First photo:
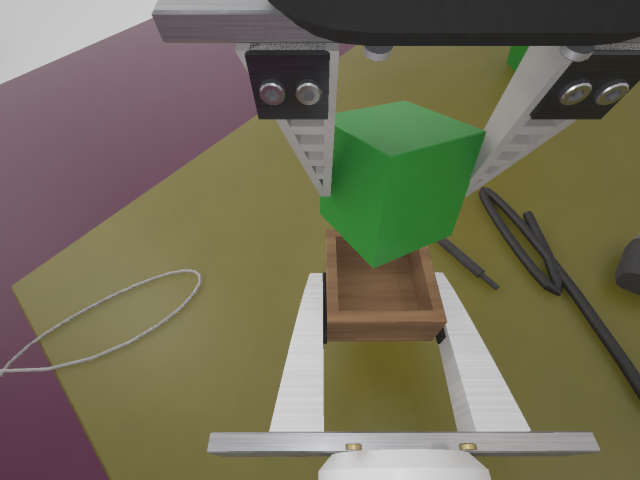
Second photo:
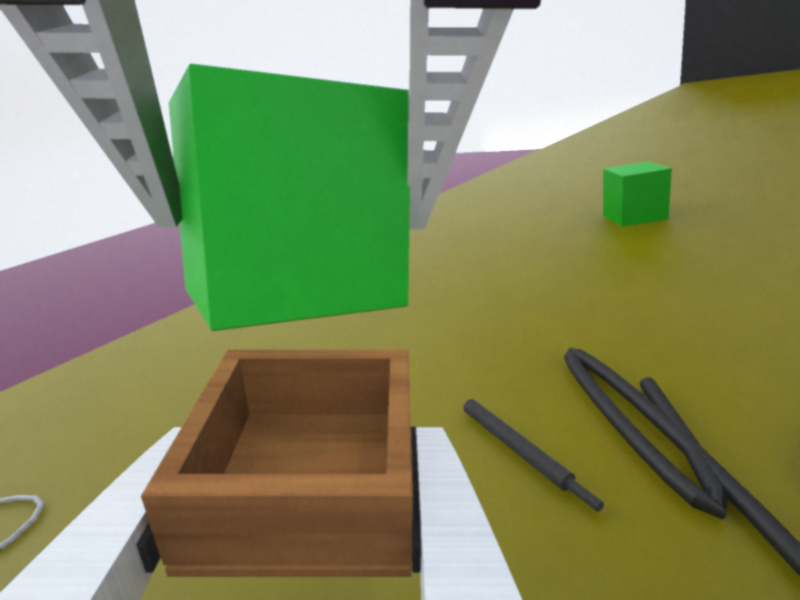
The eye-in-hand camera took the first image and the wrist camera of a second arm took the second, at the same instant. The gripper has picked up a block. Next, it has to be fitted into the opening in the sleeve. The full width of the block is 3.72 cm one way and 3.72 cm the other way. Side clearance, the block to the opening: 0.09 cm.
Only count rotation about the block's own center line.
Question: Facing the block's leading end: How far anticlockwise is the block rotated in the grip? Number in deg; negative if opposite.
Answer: -29
